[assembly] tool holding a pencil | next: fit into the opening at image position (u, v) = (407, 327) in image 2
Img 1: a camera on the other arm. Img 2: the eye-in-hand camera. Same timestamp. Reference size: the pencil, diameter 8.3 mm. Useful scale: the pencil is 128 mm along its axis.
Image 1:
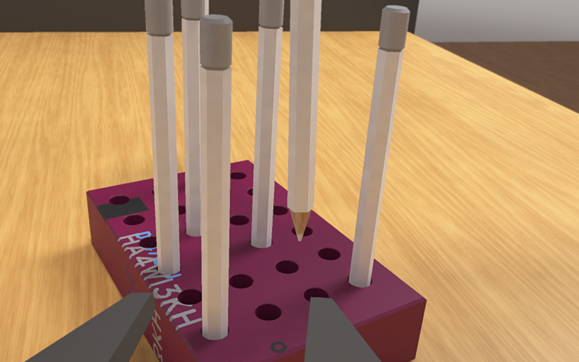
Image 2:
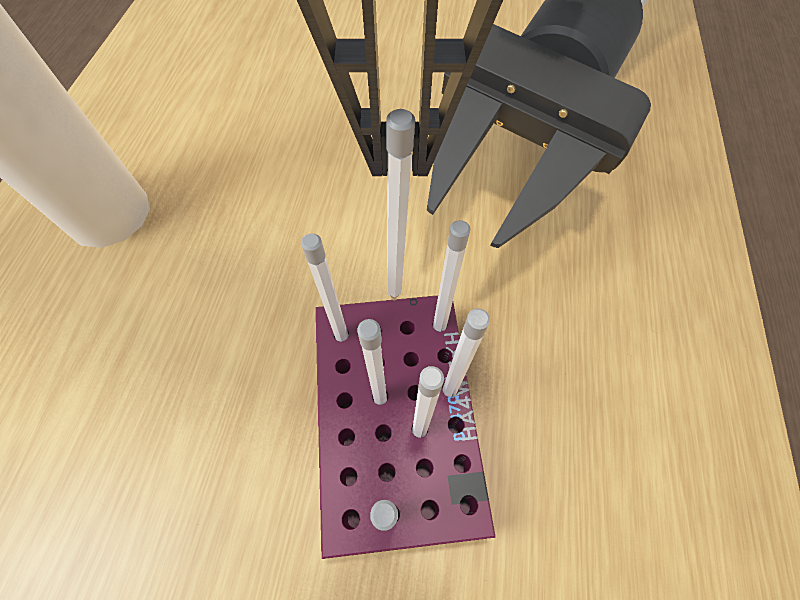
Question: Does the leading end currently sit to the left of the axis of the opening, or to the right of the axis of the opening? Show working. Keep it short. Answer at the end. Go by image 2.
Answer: Leading end at [393, 299], opening at [407, 327]
Gap along the axis ≈ 29.6 mm
Pushed straight in, it lands at [394, 320]
Its miss has a component of 12.8 px to the left
Scale that way ≈ 1.64 px/mm
Offset = 12.8 / 1.64 = 7.8 mm
Answer: Left

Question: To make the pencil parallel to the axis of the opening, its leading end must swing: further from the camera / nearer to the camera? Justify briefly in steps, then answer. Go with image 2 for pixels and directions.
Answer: If it were straight, the pencil would be seen about 26° from end-on
It's seen about 24° from end-on
Its back end leans 26 - 24 = 2° nearer to the camera, so its leading end points further from the camera
Answer: Nearer

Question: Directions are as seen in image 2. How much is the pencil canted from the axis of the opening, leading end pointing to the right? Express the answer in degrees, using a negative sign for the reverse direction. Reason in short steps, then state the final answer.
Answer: Leading end at [393, 299]
50 mm back along its center line: [395, 254]
If it were straight, that would be at [392, 250]
The difference has a component of 3.1 px to the right
At about 2.23 px/mm, that's 3.1 / 2.23 = 1.4 mm
Its back end leans asin(1.4 / 50) = 2° that way, so its leading end points to the left
Answer: -2

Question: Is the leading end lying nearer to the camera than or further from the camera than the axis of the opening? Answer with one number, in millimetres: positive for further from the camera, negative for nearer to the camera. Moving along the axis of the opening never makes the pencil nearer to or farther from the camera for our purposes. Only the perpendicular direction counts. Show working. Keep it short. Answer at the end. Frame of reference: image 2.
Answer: Image 2: leading end at [393, 299], opening at [407, 327]
Image 1: leading end at [299, 240], opening at [268, 311]
Let g be the gap along the axis, d the offset away from image 2's camera, and s the offset to the right in image 2
s ≈ -7.8 mm
In image 2 it looks 15.1 mm out along the axis: 0.38 g + 0.92 d + 0.04 s = 15.1
In image 1 it looks 22.8 mm out along the axis: 0.78 g - 0.56 d - 0.27 s = 22.8
Solving: g = 29.7 mm, d = 4.5 mm
Answer: 4.5
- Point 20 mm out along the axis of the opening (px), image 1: [270, 263]
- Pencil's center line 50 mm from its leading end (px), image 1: [303, 89]
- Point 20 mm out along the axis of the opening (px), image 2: [407, 314]
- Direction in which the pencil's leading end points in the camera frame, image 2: [-0.03, 0.40, 0.91]
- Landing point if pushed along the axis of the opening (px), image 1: [294, 313]

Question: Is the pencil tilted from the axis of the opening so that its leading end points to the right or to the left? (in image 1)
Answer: Right

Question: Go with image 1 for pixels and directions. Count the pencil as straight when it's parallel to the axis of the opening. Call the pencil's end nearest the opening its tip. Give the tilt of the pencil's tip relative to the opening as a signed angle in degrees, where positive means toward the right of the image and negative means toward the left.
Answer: +3°
